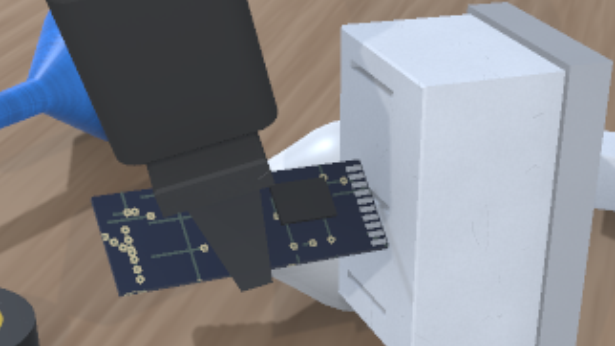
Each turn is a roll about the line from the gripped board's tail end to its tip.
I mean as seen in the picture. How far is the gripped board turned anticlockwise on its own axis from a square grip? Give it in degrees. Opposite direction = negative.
-21

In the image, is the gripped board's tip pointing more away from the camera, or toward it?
away

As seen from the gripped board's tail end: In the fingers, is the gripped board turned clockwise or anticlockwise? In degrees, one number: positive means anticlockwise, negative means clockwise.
-21

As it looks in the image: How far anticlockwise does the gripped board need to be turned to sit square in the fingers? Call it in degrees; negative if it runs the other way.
21
